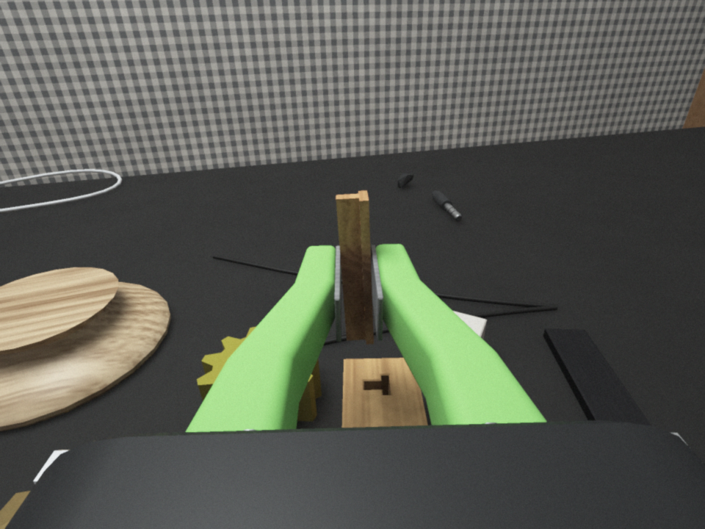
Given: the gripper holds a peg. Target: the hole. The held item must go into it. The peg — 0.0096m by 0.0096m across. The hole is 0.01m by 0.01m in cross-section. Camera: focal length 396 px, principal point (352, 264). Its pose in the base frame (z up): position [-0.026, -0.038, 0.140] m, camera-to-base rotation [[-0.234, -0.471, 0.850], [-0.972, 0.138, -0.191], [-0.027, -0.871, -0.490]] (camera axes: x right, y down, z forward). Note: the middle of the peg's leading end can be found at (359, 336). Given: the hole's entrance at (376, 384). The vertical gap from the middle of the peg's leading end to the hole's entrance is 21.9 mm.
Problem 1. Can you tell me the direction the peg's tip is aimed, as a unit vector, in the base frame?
[-0.03, -0.02, -1.00]
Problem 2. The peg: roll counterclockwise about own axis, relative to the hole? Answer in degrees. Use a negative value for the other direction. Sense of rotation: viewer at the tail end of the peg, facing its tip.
1.2
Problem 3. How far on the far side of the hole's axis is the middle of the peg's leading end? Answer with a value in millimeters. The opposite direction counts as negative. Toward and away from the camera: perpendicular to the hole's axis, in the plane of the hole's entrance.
2.1
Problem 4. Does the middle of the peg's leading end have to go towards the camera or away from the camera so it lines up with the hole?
Towards
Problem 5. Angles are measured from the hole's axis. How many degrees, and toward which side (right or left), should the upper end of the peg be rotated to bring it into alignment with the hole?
1.5° to the right
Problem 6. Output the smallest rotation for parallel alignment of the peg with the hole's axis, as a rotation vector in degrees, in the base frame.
[1, -2, 0]
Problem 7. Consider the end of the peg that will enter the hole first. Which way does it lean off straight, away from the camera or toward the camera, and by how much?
Toward the camera, 1.5°
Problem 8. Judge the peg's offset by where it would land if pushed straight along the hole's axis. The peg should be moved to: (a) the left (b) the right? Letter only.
b
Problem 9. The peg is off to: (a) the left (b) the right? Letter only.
a
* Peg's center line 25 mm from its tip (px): (356, 276)
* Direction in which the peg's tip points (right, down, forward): [0.05, 0.88, 0.47]
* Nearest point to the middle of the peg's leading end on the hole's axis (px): (377, 340)
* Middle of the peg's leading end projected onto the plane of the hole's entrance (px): (360, 380)
